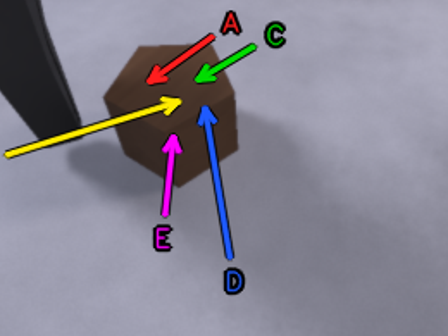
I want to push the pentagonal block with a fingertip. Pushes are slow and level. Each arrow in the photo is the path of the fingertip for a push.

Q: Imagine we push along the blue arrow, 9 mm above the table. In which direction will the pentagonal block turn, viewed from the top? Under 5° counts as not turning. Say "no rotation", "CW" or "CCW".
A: CCW
